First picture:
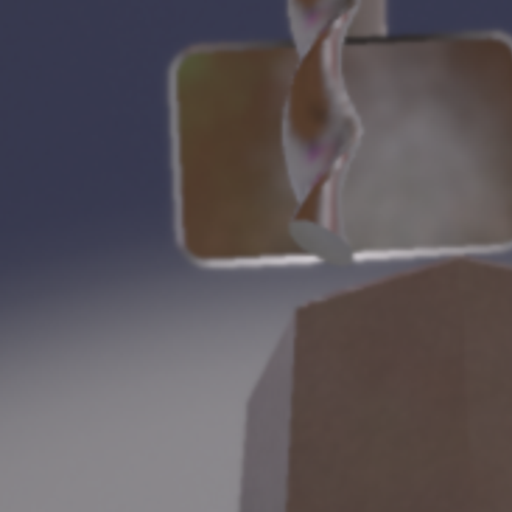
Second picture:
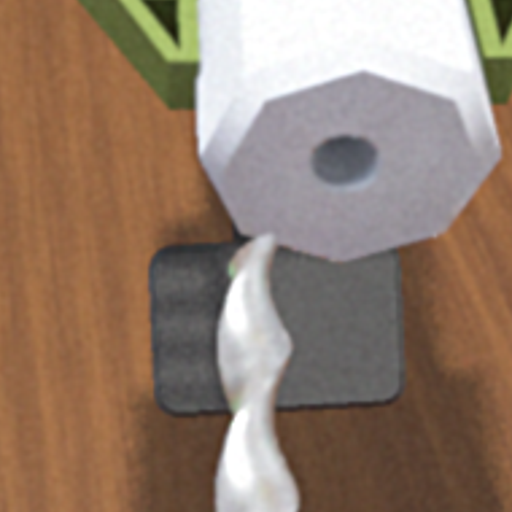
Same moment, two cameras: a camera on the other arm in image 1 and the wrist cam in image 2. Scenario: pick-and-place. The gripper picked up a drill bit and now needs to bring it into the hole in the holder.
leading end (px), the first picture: [321, 243]
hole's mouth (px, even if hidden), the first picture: [451, 372]
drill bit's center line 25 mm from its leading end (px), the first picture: [324, 40]
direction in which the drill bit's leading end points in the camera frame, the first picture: [0.07, 0.66, -0.75]
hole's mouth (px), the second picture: [345, 164]
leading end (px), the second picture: [253, 256]
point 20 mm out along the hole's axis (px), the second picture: [362, 302]
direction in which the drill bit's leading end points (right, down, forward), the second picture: [-0.01, -0.66, 0.75]
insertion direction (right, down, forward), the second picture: [-0.03, -0.70, 0.71]
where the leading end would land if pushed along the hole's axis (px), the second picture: [249, 183]
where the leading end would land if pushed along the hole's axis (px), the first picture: [317, 358]

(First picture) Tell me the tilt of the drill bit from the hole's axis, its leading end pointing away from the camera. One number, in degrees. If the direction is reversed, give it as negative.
-2.9

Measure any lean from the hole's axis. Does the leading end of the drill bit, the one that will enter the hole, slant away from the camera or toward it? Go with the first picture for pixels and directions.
toward

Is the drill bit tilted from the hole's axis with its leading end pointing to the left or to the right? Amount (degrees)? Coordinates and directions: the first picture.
right, 1.3°

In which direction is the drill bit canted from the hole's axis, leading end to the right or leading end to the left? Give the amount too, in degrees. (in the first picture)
right, 1.3°

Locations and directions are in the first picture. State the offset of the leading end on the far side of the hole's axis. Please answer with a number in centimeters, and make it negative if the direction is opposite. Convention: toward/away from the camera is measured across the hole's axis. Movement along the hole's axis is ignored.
-0.22

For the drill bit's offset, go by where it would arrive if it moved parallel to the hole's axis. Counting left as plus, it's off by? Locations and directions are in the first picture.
10.3 mm

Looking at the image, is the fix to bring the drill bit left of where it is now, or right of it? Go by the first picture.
The fix is to bring it right.
